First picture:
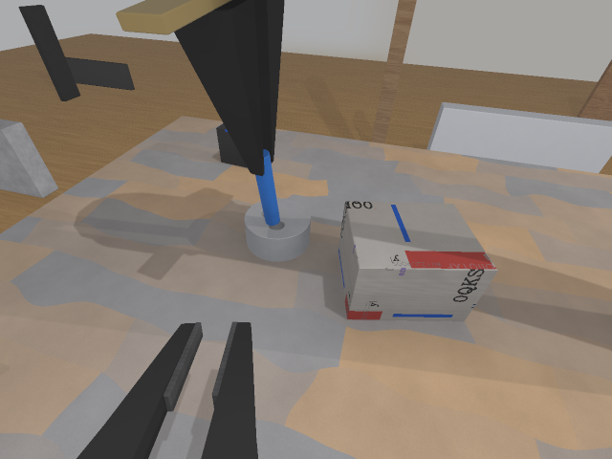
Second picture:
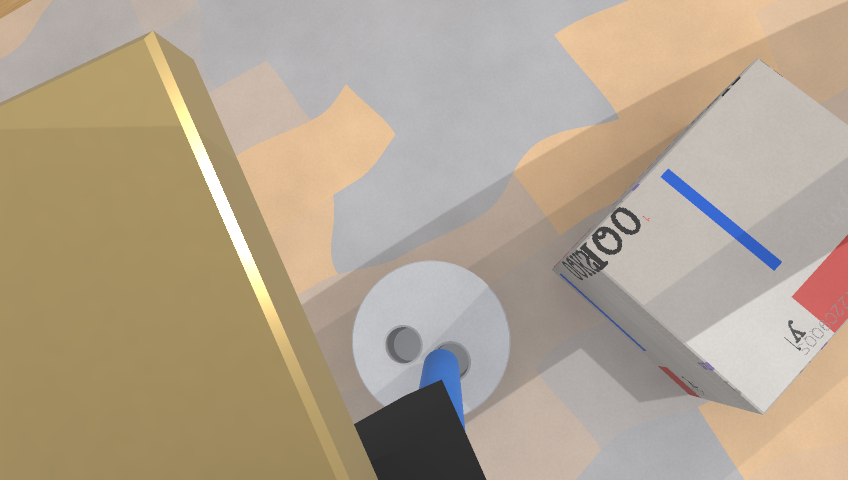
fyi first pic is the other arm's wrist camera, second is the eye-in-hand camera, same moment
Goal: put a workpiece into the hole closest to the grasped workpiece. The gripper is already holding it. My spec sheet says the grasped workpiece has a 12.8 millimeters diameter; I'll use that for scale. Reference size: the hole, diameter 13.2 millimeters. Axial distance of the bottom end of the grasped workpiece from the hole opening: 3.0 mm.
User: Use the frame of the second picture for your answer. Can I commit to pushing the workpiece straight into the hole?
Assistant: Not yet. Tilt the workpiece's tail end 2° to the left and 10° toward the top of the picture, pivoting on its tip. Move the workpiece 3 mm to the right and 1 mm toward the top of the picture. Then push it straight in.
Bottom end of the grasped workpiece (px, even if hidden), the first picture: (272, 220)
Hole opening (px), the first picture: (276, 224)
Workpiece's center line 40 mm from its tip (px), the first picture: (266, 184)
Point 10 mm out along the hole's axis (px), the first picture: (276, 215)
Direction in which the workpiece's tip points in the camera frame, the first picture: [0.06, 0.65, 0.76]
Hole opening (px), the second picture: (450, 361)
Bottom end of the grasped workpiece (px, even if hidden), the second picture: (441, 366)
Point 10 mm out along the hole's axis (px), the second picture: (449, 363)
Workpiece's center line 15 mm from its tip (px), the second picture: (440, 376)
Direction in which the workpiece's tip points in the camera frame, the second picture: [0.04, 0.00, 1.00]
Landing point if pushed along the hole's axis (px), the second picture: (441, 365)
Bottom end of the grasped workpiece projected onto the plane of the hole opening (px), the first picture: (272, 223)
